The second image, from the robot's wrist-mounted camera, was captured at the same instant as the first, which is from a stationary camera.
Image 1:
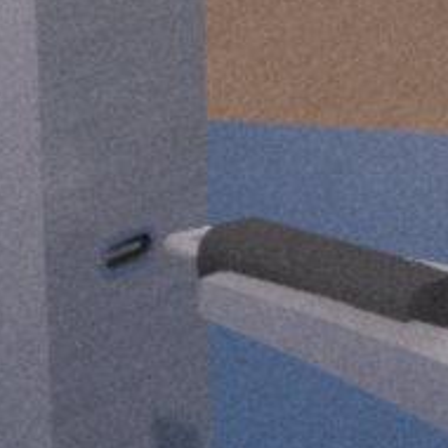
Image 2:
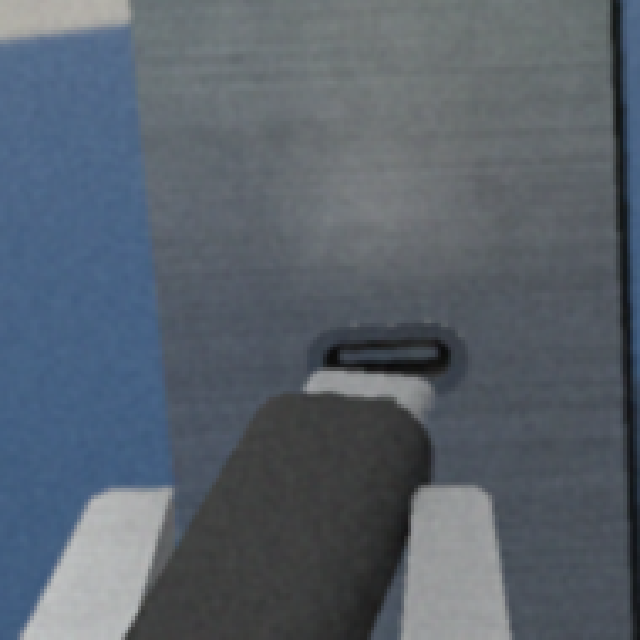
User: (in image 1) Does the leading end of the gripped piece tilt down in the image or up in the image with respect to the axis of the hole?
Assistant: Up
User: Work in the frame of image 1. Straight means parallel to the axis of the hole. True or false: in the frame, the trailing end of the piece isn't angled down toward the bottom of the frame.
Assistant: False
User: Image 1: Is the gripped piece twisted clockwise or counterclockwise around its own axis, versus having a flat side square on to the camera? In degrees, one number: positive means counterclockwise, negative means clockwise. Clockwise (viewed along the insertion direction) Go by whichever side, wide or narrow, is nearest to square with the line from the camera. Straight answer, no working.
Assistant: 21
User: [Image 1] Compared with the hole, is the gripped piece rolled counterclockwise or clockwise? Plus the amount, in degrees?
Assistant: 3° clockwise
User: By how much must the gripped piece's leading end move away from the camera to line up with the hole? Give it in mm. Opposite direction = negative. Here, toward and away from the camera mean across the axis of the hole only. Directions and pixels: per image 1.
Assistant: 1.2
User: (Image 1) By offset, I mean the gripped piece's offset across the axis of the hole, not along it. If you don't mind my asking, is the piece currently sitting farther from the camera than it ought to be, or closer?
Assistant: closer
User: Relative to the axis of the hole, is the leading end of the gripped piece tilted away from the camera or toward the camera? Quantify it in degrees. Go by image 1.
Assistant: 10° away
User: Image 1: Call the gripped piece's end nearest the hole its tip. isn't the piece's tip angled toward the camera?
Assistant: no
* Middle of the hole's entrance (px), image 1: [128, 251]
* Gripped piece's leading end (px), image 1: [188, 240]
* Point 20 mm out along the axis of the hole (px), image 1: [266, 278]
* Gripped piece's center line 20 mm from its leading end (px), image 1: [311, 276]
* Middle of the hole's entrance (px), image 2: [387, 360]
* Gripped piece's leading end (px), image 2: [372, 389]
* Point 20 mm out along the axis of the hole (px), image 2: [365, 525]
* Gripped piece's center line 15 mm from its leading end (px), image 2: [306, 523]
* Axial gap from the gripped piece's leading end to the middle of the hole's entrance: 9.1 mm
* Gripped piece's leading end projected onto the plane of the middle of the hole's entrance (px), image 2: [381, 322]
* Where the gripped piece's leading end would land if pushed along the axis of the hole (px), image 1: [127, 228]
